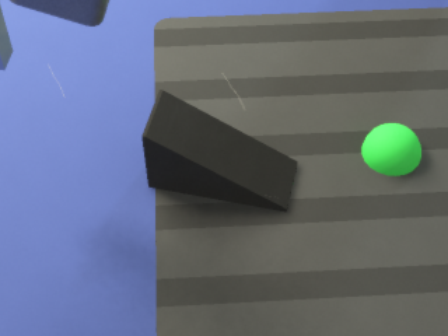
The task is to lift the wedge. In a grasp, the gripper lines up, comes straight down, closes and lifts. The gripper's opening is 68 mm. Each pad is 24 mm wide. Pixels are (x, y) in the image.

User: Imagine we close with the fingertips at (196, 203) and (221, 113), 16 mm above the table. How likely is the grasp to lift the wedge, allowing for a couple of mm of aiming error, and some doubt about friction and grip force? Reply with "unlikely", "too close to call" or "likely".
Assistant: likely
